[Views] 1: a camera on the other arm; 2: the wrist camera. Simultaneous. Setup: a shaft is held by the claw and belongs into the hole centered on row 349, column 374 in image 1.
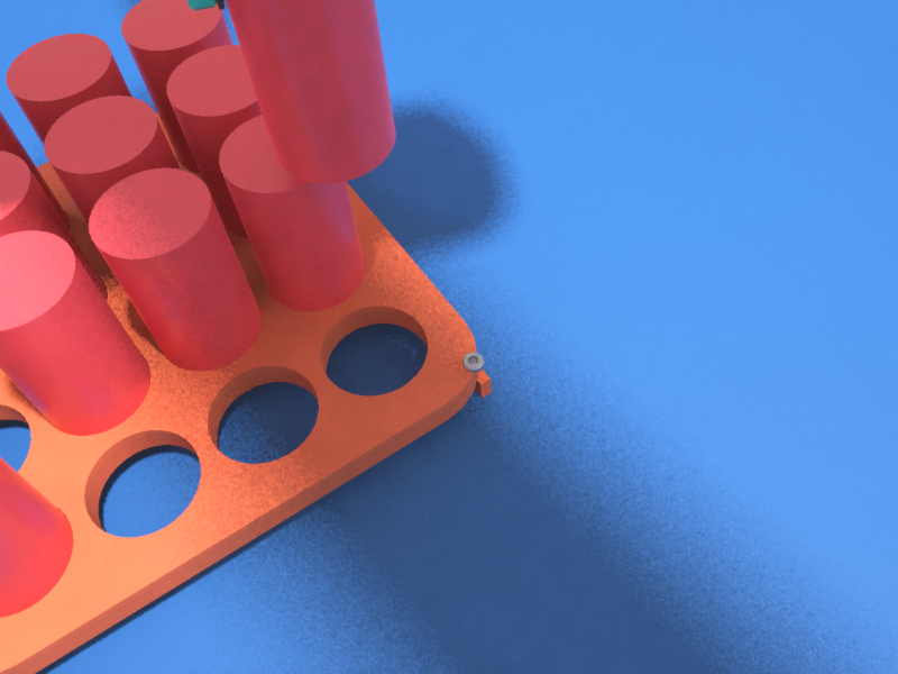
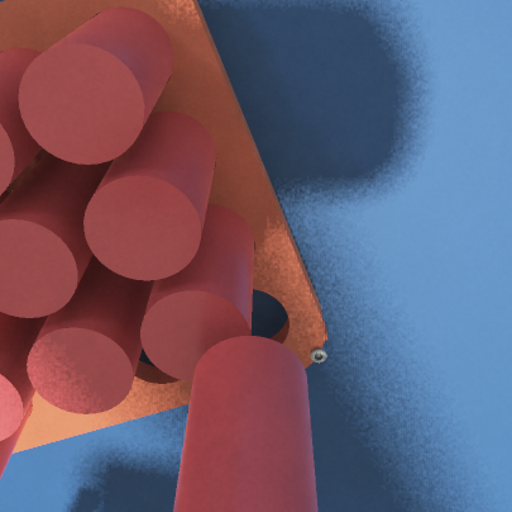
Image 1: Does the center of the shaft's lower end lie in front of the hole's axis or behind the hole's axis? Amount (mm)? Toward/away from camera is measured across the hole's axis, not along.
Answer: behind, 22 mm
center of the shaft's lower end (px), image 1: [334, 139]
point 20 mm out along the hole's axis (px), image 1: [361, 302]
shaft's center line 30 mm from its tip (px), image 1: [306, 20]
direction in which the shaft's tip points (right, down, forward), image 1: [0.07, 0.57, 0.82]
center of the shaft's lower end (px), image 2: [250, 382]
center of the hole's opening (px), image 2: [247, 324]
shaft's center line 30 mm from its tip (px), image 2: [246, 494]
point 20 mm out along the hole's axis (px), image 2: [245, 367]
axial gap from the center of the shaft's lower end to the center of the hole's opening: 51 mm
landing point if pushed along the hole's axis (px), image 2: [254, 266]
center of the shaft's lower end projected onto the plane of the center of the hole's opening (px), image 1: [368, 281]
